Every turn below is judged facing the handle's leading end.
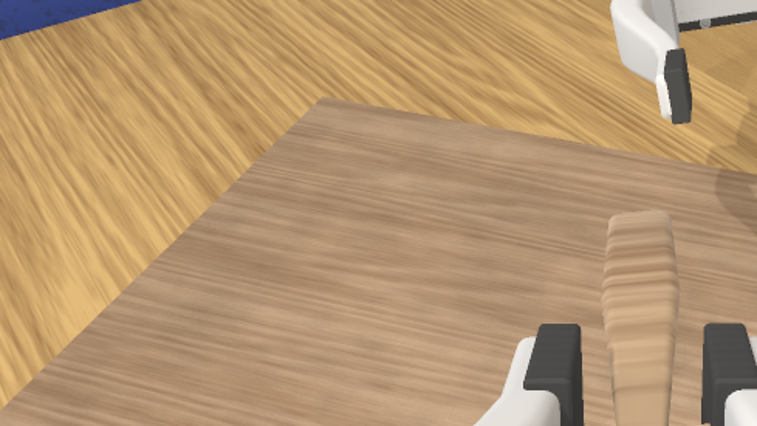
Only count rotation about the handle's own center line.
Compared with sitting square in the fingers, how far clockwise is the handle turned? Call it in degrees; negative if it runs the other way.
5
